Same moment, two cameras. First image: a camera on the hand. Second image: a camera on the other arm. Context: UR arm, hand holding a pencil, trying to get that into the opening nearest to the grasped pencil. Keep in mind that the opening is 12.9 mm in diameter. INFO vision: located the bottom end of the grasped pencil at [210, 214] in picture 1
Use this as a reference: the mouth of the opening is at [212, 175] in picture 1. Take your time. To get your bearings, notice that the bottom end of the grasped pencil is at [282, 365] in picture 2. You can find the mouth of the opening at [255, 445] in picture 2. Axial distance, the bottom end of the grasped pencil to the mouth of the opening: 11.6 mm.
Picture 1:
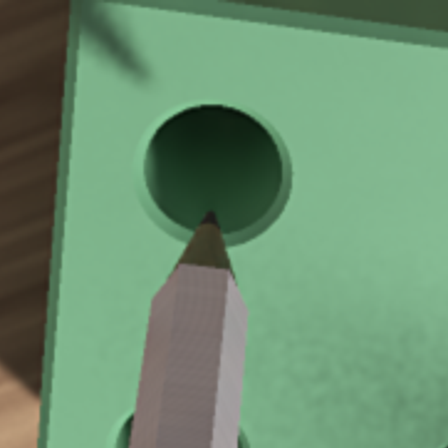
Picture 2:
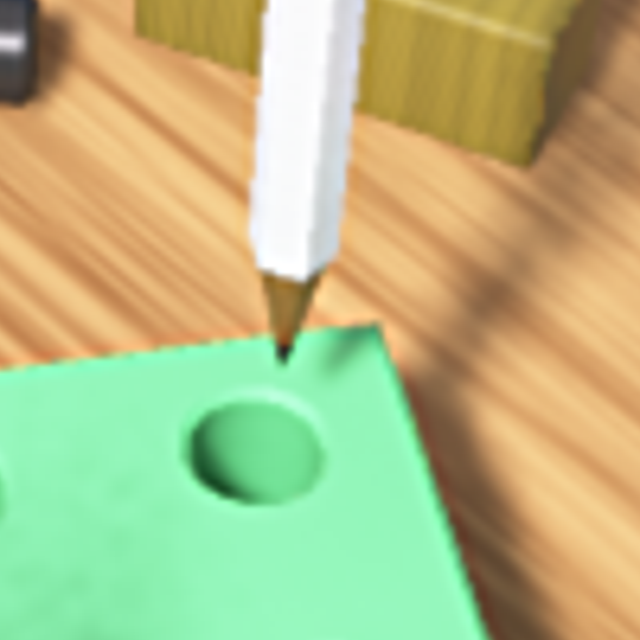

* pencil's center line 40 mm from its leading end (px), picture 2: [311, 52]
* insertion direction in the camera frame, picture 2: [0.01, 0.68, 0.73]
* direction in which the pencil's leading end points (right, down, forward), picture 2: [0.02, 0.68, 0.73]
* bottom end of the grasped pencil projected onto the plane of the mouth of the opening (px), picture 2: [273, 444]
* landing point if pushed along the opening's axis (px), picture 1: [217, 158]
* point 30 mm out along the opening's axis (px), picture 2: [276, 229]
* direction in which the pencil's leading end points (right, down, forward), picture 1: [0.04, -0.62, 0.79]
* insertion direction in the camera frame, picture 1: [0.03, -0.61, 0.79]
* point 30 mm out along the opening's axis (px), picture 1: [193, 333]
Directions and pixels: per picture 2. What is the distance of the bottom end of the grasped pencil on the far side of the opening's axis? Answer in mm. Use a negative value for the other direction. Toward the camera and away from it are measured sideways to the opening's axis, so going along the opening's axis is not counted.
0.3
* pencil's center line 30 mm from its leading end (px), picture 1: [190, 390]
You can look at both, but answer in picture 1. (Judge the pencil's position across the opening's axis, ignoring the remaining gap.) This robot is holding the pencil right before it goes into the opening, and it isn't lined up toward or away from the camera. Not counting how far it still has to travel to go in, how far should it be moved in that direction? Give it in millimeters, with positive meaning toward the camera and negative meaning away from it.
-1.7 mm
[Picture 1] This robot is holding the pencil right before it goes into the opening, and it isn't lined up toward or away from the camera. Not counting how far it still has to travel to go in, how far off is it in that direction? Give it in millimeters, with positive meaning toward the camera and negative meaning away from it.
+1.7 mm
